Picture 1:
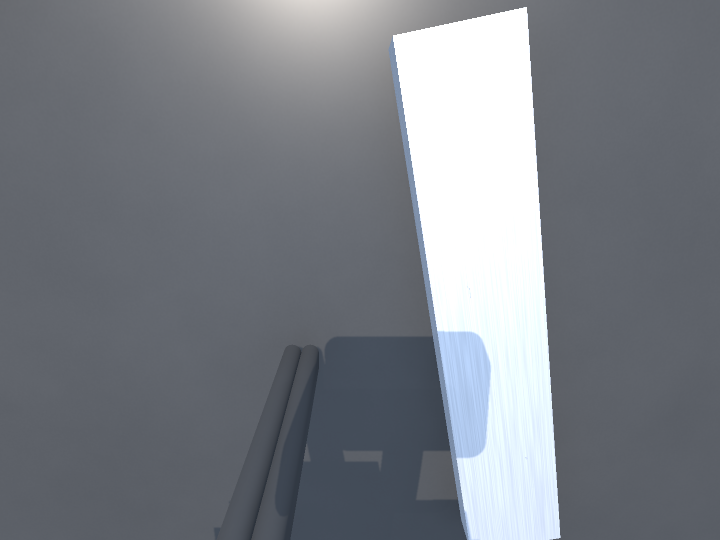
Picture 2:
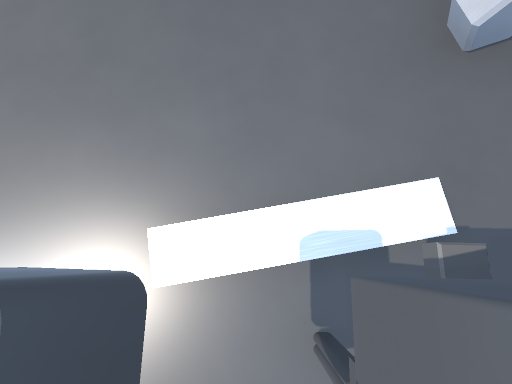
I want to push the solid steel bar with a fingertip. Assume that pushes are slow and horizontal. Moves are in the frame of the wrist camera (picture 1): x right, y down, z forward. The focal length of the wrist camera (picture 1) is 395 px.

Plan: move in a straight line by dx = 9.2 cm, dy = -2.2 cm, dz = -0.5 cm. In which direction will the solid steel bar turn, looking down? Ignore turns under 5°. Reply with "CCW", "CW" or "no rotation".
CW
